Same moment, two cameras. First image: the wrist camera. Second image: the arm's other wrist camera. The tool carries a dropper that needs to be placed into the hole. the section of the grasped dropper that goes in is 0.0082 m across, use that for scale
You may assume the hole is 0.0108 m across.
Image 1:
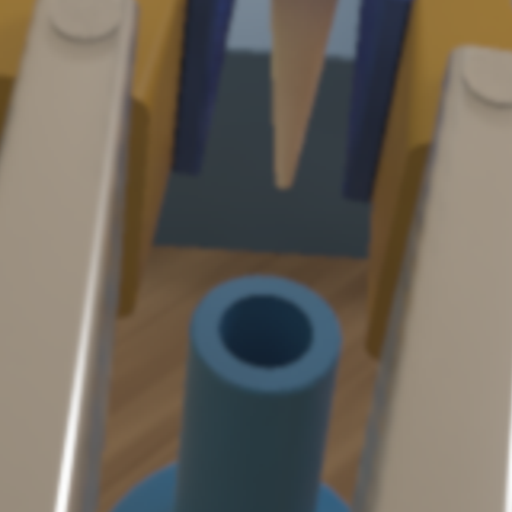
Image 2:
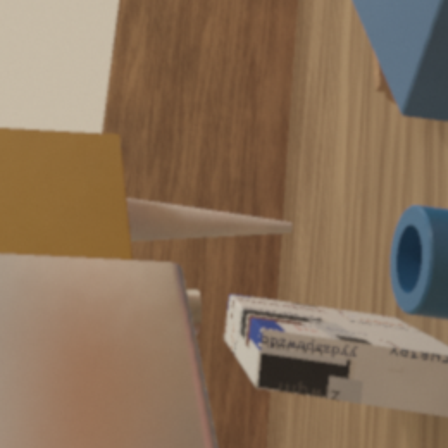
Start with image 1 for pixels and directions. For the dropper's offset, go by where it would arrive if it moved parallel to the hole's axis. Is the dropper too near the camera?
No
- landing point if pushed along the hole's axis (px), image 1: (268, 307)
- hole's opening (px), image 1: (266, 330)
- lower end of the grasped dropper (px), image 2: (290, 227)
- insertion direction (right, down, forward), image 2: [0.99, 0.12, -0.08]
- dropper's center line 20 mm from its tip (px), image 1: (299, 42)
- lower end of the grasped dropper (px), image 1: (283, 182)
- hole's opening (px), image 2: (408, 258)
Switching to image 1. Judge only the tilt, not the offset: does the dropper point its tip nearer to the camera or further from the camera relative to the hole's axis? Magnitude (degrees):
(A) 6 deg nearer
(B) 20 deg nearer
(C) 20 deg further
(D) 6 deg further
D
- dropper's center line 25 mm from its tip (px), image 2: (138, 220)
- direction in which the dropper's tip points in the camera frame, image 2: [1.00, 0.05, 0.01]
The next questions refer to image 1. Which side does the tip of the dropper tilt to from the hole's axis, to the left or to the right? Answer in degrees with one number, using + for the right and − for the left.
0
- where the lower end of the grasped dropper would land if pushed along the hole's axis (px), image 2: (404, 242)
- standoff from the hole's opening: 1.8 cm
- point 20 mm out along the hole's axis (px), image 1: (283, 189)
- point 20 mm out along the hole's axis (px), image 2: (280, 241)
